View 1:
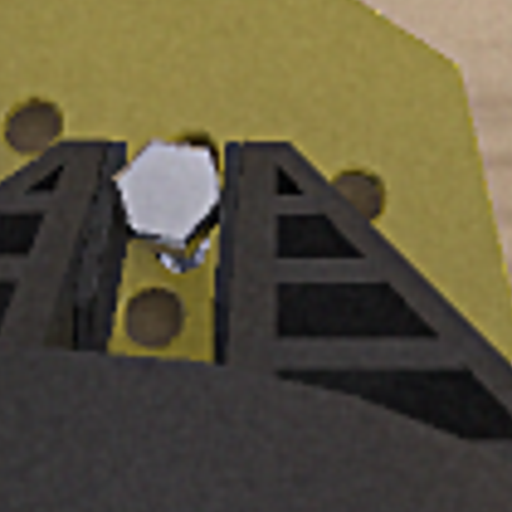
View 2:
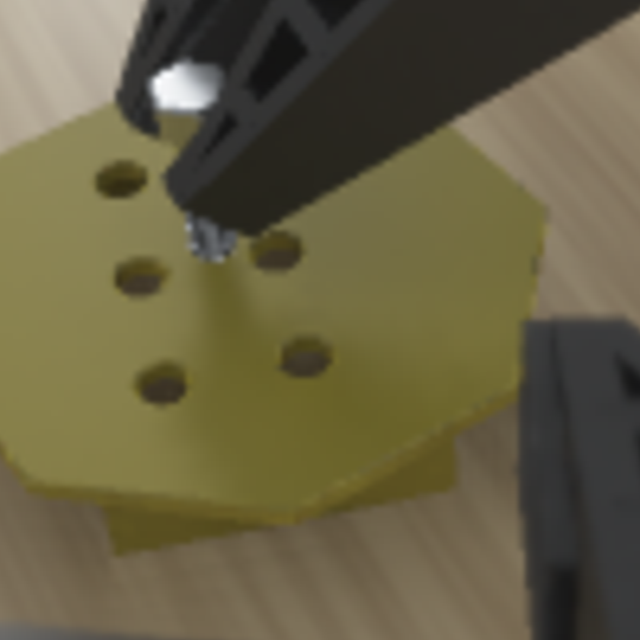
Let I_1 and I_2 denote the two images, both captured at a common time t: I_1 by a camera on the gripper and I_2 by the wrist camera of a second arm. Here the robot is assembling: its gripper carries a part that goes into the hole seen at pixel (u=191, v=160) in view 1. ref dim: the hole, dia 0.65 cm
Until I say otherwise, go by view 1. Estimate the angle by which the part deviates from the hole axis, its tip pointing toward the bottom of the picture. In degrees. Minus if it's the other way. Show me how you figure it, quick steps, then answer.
Tip at (181, 244)
20 mm back along its center line: (171, 204)
If it were straight, that would be at (170, 203)
The difference has a component of 0.9 px toward the bottom of the picture
At about 10.5 px/mm, that's 0.9 / 10.5 = 0.1 mm
Its top leans asin(0.1 / 20) = 0° that way
=> 0

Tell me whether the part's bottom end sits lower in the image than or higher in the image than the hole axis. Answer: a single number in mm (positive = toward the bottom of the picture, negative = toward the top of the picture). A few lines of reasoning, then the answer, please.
Tip at (181, 244), hole at (191, 160)
Gap along the axis ≈ 1.6 mm
Pushed straight in, it lands at (182, 247)
Its miss has a component of 86.7 px toward the bottom of the picture
Scale that way ≈ 9.08 px/mm
Offset = 86.7 / 9.08 = 9.5 mm
=> 9.5
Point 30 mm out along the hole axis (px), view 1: (176, 80)
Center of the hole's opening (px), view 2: (141, 276)
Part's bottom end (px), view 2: (213, 245)
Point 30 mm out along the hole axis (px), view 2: (109, 90)
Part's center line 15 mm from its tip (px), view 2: (200, 154)
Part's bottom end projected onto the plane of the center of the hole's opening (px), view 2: (214, 255)

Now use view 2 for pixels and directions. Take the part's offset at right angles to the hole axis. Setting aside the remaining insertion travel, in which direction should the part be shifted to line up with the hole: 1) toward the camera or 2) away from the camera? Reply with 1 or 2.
1
